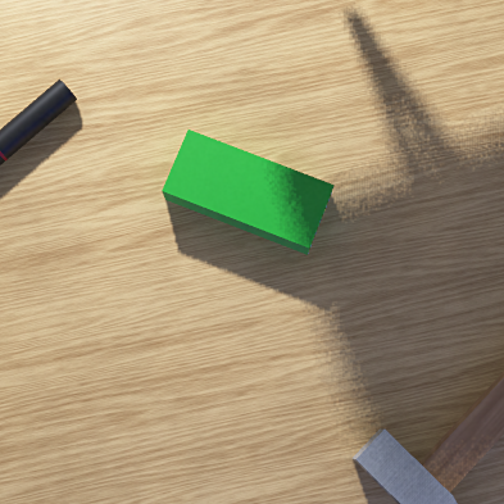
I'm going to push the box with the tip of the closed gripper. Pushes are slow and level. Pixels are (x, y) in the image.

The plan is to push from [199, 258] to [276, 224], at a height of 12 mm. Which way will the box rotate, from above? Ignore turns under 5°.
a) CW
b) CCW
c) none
b
